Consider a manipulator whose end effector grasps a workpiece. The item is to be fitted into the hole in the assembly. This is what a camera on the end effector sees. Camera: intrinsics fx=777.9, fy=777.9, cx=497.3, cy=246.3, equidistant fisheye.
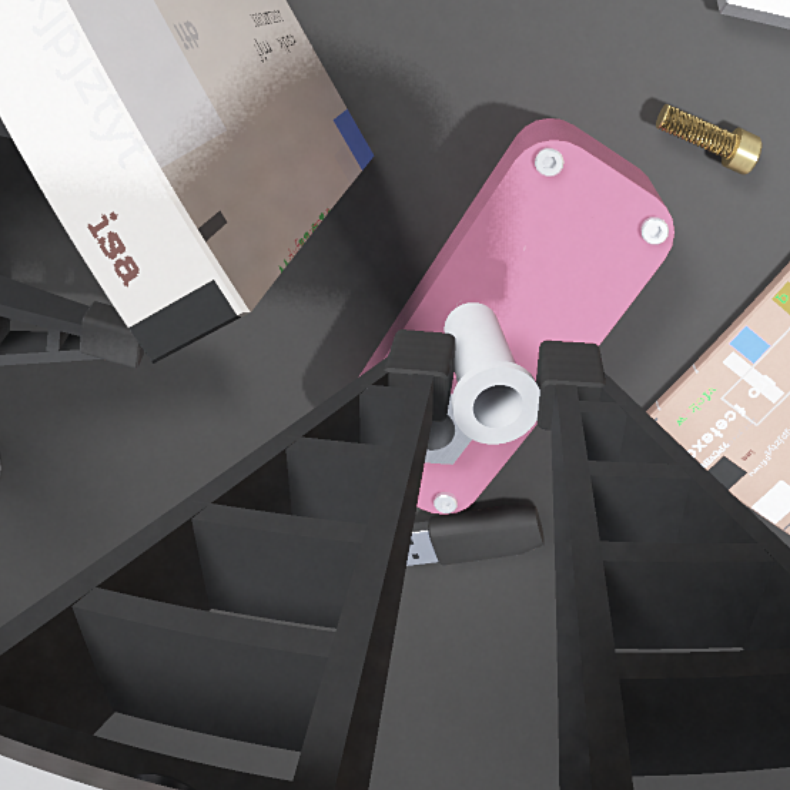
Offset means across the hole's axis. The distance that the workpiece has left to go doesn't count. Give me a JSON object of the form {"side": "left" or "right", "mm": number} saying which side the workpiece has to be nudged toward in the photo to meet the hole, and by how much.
{"side": "left", "mm": 4.7}

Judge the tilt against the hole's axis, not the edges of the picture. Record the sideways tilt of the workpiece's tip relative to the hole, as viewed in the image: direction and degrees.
Left, 11°

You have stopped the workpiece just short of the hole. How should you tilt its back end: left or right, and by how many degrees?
Left, 11°

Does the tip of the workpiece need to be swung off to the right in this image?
Yes.

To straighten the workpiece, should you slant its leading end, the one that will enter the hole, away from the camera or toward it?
toward

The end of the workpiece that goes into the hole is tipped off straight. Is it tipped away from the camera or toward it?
away

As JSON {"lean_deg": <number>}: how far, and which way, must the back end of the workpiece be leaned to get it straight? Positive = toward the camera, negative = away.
{"lean_deg": -2}

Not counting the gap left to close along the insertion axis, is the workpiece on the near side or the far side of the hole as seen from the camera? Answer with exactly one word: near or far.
near

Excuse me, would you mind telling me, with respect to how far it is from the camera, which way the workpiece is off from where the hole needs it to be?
Too near the camera

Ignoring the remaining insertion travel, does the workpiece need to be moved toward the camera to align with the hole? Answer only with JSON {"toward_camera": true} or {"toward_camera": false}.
{"toward_camera": false}
